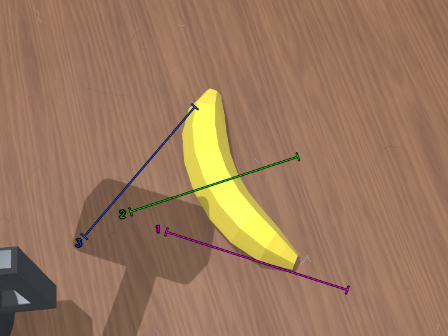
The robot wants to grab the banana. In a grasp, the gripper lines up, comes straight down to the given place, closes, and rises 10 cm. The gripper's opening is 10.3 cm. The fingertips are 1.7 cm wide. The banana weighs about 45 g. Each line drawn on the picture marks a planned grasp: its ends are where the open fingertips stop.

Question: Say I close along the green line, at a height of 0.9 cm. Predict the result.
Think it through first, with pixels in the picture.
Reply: Open fingertips: (130, 211) and (297, 156)
Way in: clear.
The fingers overlap it by 1.5 cm from their tips.
Width at the pads: 2.8 cm
Once gripped, the pads press on it about 5° from head-on.
Weight: about 45 g
Center of mass: (224, 179), 0.5 cm horizontally from the middle of where it's gripped
The pads can hold that.
Answer: It's held firmly, and lifts cleanly.
